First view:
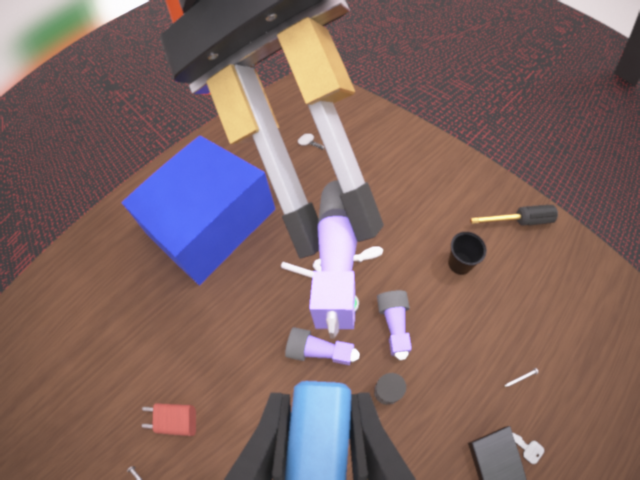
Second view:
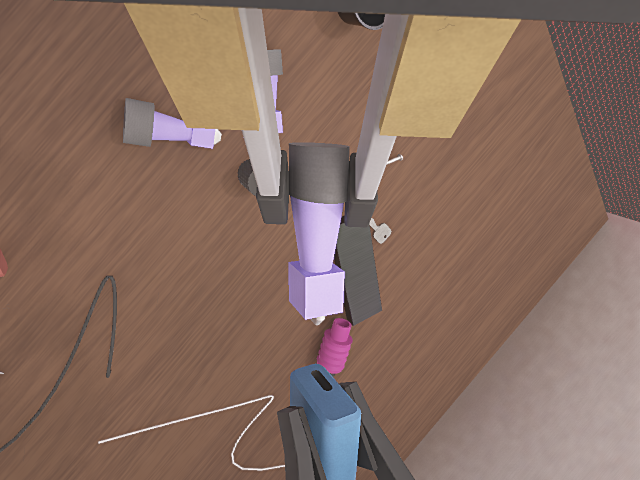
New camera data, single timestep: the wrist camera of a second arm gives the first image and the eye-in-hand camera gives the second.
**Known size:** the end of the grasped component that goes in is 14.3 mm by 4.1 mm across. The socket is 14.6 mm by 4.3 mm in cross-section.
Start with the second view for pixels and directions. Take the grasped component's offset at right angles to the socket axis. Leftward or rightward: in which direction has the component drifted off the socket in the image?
Leftward
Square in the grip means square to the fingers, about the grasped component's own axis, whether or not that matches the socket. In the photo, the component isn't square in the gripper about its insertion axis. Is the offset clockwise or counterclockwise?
Counterclockwise
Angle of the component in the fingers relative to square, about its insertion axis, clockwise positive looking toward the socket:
-24.5°
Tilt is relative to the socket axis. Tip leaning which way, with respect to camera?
Toward the camera.
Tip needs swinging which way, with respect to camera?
Away from the camera.
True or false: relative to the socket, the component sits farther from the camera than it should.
True
